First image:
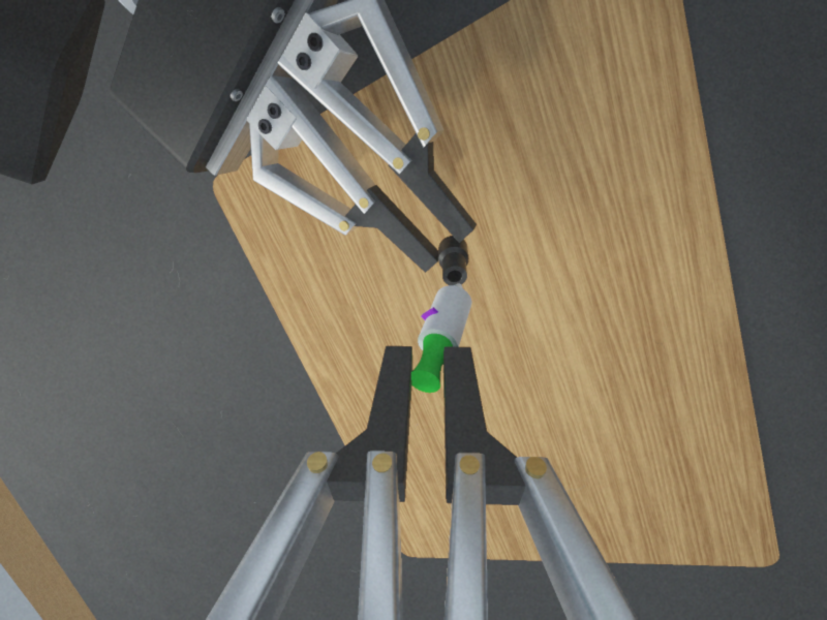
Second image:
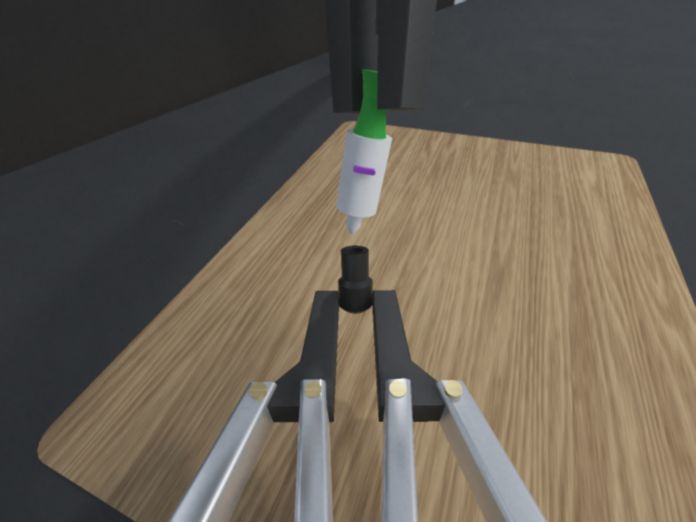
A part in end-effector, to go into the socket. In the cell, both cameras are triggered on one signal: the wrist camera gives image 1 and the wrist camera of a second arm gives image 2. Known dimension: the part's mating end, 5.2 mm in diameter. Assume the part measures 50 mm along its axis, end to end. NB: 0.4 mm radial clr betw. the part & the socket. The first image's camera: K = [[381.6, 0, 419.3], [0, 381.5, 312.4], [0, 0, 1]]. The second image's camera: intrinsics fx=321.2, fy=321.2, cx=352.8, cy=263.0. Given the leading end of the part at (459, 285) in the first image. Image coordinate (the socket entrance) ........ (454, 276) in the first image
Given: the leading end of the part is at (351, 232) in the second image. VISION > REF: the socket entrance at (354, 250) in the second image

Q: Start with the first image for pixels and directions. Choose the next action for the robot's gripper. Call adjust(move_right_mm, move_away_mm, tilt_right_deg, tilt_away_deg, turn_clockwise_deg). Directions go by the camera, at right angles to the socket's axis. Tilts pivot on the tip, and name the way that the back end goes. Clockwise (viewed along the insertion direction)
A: adjust(-1.4, -0.1, 15, 1, 0)
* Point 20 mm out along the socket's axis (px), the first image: (456, 307)
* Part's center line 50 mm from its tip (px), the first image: (424, 381)
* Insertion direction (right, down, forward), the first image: [0.03, -0.65, 0.76]
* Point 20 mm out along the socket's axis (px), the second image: (353, 194)
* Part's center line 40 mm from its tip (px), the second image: (373, 112)
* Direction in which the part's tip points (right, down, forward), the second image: [-0.16, 0.83, 0.54]
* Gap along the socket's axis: 6 mm
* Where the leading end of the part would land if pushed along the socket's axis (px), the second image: (352, 249)
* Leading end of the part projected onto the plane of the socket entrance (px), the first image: (458, 276)
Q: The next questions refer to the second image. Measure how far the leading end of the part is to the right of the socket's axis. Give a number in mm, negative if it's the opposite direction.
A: -1
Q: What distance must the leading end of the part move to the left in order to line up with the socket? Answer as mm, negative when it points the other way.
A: -1
